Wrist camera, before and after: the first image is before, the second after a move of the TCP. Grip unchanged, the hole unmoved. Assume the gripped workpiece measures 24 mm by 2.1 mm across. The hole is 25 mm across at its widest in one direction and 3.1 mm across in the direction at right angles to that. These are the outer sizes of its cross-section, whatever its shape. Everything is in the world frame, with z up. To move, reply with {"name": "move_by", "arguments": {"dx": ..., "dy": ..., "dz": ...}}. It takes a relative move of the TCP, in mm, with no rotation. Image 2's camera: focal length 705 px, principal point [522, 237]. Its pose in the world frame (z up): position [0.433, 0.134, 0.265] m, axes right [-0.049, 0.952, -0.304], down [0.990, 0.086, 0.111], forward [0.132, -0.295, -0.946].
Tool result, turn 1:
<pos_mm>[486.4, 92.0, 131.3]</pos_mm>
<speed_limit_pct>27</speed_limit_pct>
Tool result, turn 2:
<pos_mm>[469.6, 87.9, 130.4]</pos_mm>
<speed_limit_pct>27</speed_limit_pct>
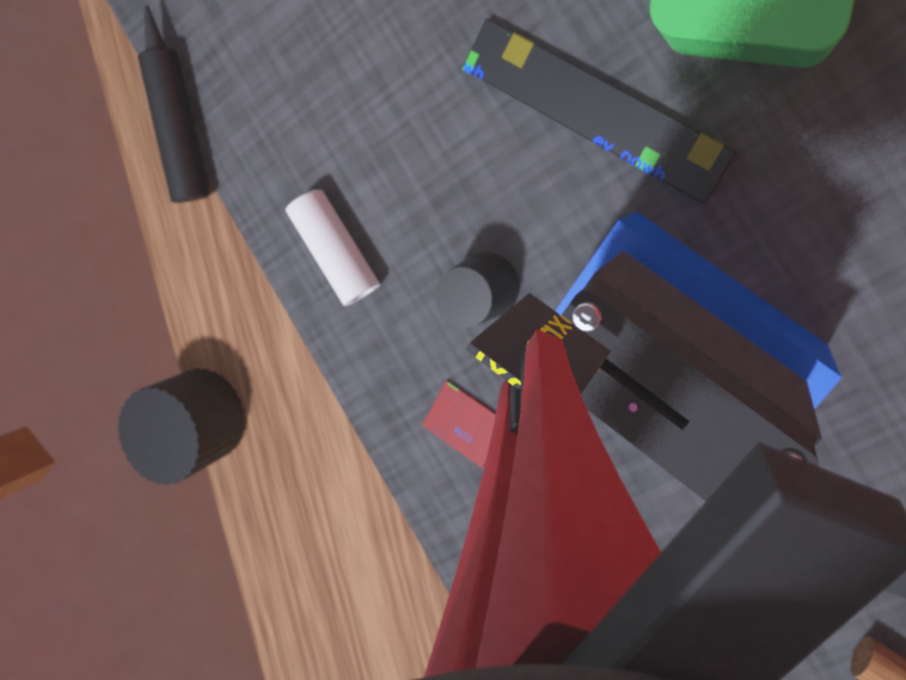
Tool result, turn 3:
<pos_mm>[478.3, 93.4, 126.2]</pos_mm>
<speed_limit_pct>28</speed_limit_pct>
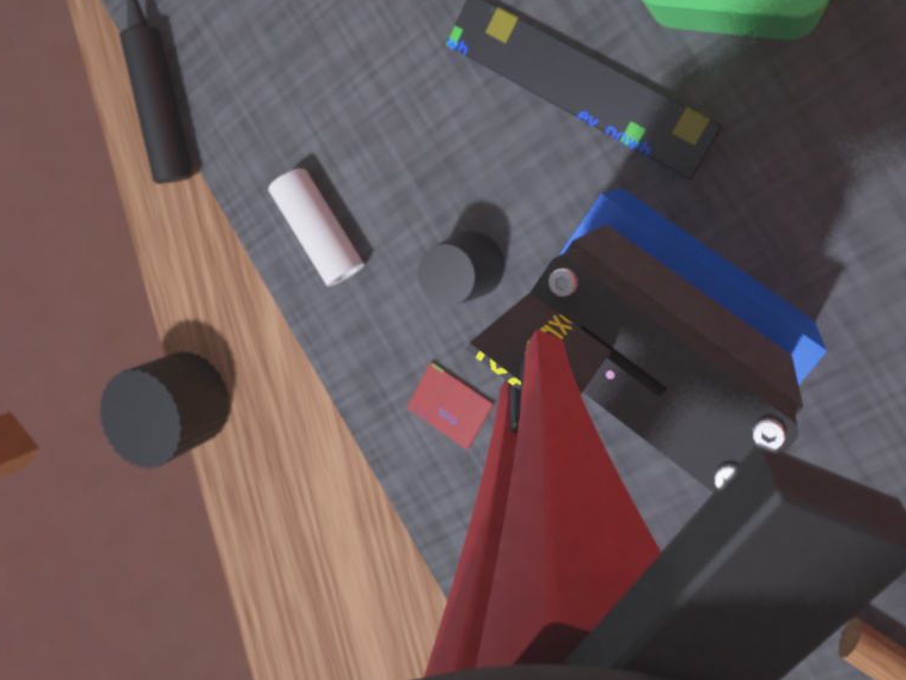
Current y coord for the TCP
93.4
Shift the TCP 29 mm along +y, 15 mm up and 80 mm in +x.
{"name": "move_by", "arguments": {"dx": 80.0, "dy": 29.0, "dz": 15.0}}
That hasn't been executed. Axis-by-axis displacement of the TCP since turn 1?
[-8.1, 1.4, -5.1]
